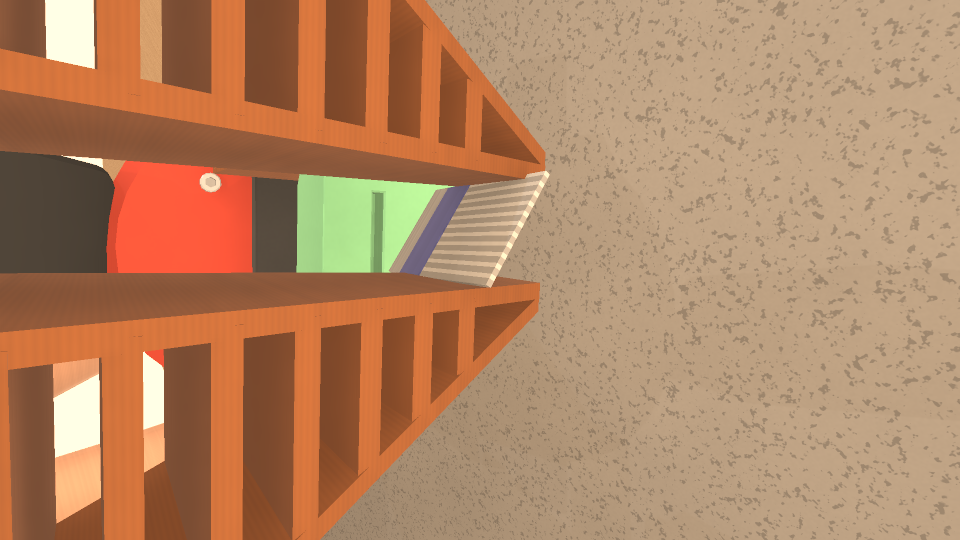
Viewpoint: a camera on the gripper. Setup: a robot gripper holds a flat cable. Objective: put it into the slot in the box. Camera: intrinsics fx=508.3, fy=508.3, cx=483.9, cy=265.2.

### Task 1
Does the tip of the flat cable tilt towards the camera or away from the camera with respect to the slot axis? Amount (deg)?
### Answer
1.7° away
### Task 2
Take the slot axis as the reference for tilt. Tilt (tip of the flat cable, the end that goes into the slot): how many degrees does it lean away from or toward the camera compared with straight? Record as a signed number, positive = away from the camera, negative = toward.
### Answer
1.7°
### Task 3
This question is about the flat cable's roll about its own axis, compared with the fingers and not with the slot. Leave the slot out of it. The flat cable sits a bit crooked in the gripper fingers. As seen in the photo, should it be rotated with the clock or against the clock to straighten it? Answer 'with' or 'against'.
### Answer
against
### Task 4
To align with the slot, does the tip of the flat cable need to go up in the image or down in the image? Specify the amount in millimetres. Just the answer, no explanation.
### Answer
1 mm down
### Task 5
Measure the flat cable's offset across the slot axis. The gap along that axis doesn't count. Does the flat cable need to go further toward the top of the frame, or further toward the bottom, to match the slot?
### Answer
Further toward the bottom
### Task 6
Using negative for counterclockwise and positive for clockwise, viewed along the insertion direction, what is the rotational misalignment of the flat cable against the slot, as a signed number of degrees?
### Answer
+31.4°
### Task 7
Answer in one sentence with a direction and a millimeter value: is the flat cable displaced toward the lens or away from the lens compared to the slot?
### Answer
It is displaced 2 mm away from the lens.
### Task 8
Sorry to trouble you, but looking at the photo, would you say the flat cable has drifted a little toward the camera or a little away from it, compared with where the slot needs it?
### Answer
away
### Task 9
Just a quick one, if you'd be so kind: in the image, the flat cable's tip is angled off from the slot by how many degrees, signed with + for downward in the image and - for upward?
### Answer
+2.1°
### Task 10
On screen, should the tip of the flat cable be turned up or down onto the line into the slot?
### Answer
up
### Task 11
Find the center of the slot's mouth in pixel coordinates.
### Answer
(377, 238)
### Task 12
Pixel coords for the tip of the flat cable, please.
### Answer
(415, 231)
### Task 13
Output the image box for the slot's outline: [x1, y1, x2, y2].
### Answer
[371, 192, 384, 284]
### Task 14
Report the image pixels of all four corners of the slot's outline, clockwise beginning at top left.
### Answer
(373, 192), (384, 192), (382, 283), (371, 284)
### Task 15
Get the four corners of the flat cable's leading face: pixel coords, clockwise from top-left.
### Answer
(435, 189), (441, 194), (394, 274), (388, 270)
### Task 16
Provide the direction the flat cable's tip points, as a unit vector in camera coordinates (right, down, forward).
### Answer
[-0.53, -0.04, 0.84]
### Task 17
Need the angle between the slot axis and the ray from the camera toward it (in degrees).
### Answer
22.0
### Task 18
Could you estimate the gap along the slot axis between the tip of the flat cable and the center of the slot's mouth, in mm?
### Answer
11
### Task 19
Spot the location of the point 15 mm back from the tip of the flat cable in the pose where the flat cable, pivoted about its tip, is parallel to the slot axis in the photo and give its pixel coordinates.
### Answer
(469, 234)
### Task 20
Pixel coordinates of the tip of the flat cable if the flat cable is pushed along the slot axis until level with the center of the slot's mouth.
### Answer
(387, 230)
